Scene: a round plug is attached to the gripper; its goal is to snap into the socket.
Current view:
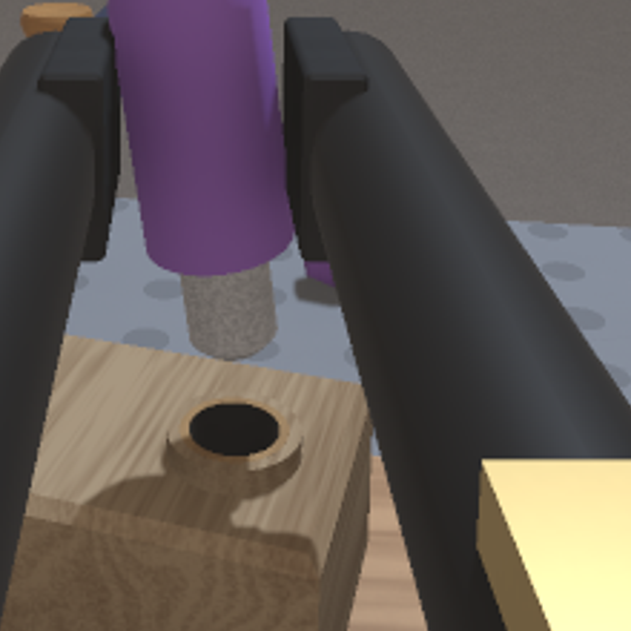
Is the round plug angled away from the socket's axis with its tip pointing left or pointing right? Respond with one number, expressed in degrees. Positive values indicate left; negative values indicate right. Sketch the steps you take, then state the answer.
Tip at (234, 342)
30 mm back along its center line: (201, 108)
If it were straight, that would be at (237, 101)
The difference has a component of 34.8 px left
At about 8.87 px/mm, that's 34.8 / 8.87 = 3.9 mm
Its upper end leans asin(3.9 / 30) = 7° that way, so its tip points right
Answer: -7
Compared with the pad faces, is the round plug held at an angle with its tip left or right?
right
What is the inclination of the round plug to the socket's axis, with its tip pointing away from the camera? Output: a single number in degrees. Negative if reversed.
4
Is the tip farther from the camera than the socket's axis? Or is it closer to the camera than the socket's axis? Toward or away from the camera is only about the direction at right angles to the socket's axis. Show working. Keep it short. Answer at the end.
Tip at (234, 342), socket at (234, 428)
Gap along the axis ≈ 12.1 mm
Pushed straight in, it lands at (234, 433)
Its miss has a component of 5.0 px closer to the camera
Scale that way ≈ 4.87 px/mm
Offset = 5.0 / 4.87 = 1.0 mm
Answer: closer
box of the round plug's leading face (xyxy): [204, 325, 265, 361]
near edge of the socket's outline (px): (234, 456)
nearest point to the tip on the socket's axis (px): (235, 338)
